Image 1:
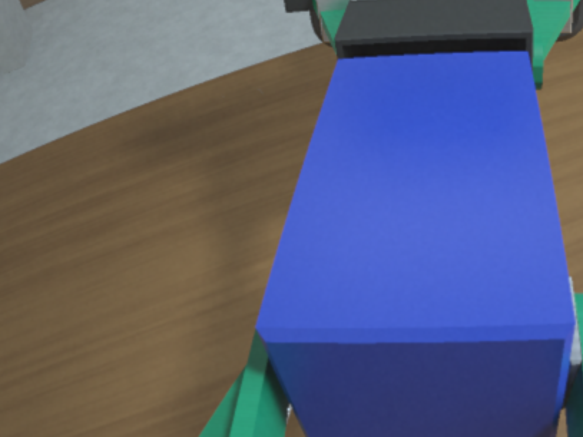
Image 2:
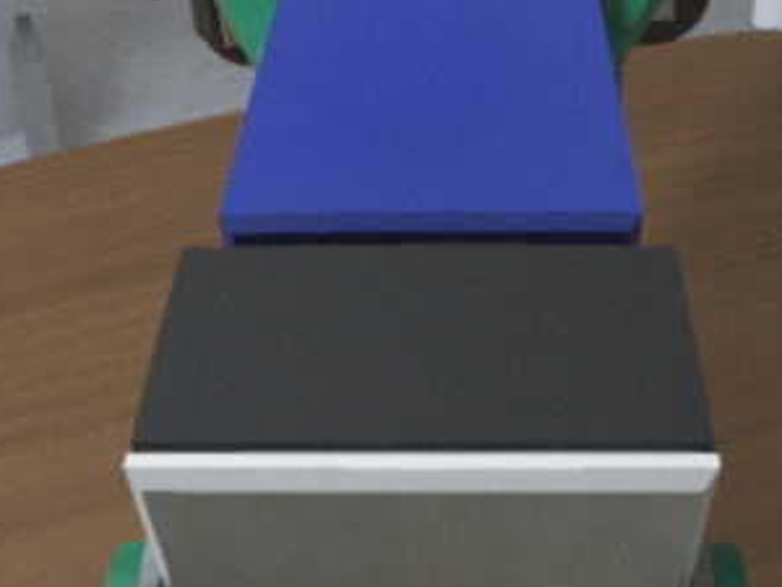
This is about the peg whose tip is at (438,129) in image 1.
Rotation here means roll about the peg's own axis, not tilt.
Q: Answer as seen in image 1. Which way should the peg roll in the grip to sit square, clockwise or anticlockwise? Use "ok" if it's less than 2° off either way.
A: clockwise

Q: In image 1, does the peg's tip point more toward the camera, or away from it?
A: away

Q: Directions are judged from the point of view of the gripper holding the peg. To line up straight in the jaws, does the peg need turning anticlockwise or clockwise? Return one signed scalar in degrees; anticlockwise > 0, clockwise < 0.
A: -4

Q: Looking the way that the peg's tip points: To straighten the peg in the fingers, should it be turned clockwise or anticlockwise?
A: clockwise
